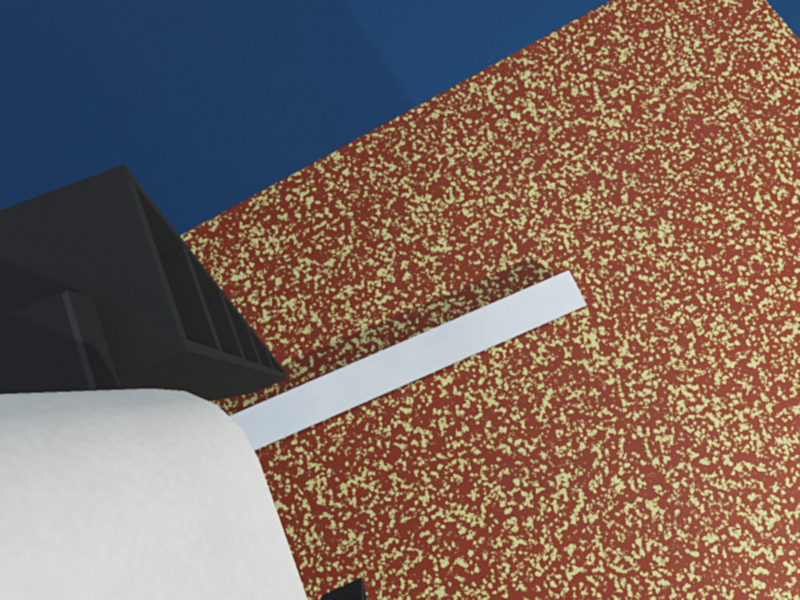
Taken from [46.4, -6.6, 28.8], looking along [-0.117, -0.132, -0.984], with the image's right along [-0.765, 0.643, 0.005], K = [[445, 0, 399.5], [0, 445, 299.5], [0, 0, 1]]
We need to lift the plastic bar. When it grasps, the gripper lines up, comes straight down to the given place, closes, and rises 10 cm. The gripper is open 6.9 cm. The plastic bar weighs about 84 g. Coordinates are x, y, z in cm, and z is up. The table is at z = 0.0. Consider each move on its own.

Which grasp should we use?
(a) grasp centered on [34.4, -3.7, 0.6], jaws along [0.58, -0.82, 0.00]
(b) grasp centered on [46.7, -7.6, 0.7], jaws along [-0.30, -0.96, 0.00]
(b)

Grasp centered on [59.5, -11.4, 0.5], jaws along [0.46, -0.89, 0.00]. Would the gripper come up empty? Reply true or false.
true

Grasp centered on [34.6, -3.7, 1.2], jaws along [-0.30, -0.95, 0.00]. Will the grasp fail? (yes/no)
no

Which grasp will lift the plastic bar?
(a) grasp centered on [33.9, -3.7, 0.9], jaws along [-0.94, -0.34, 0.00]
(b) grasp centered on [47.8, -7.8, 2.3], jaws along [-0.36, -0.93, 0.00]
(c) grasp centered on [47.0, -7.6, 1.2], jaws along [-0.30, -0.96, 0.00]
(c)

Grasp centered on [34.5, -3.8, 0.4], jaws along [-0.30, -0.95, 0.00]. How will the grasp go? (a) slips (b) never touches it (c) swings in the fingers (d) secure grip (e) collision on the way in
d

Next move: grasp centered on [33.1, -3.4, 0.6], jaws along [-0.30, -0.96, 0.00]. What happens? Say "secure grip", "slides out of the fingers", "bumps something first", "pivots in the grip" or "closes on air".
closes on air

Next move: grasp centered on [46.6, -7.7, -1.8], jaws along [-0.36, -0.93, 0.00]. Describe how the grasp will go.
A finger hits the table on the way in.
